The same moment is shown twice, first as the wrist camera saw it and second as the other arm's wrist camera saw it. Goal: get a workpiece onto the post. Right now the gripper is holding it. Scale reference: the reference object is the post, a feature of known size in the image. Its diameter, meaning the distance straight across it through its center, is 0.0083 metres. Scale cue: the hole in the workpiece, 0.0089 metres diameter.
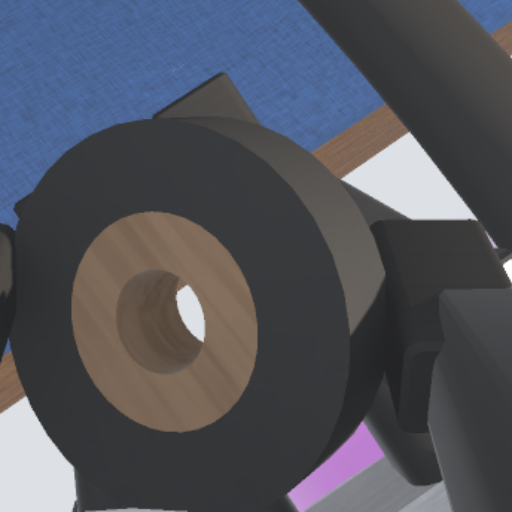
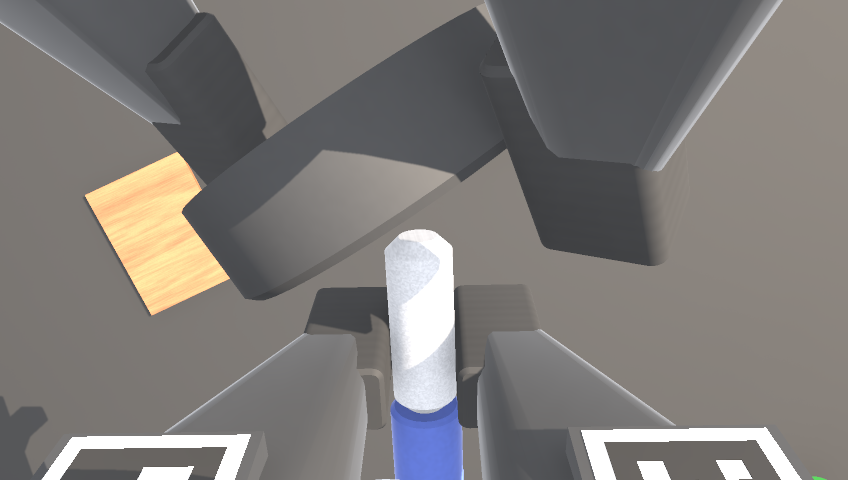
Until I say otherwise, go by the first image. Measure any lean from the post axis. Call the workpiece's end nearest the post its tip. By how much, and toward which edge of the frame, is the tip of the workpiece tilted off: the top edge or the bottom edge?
11.0° toward the top edge
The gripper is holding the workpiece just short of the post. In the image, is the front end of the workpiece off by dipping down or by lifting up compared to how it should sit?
up
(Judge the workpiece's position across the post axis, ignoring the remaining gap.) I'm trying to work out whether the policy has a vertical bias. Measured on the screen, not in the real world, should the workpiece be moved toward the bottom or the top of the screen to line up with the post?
Top
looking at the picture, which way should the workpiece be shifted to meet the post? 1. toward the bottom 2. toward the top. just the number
2
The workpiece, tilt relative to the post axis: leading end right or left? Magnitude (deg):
29.5 degrees right
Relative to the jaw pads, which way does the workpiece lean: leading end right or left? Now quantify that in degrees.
29.6 degrees right
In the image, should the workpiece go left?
Yes
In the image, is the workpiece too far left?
No
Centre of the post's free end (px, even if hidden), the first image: (147, 179)
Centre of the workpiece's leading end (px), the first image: (217, 299)
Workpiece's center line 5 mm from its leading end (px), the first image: (189, 310)
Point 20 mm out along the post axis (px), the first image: (130, 148)
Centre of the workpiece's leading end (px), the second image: (401, 198)
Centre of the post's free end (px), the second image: (417, 235)
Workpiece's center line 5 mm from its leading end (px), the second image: (372, 153)
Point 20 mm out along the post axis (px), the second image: (409, 64)
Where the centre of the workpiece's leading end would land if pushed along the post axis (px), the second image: (406, 282)
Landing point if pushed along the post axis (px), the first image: (217, 300)
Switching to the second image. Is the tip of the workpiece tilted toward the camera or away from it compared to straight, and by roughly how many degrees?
Toward the camera, 9.1°
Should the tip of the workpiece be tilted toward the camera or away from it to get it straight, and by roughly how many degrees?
Away from the camera, 9.1°
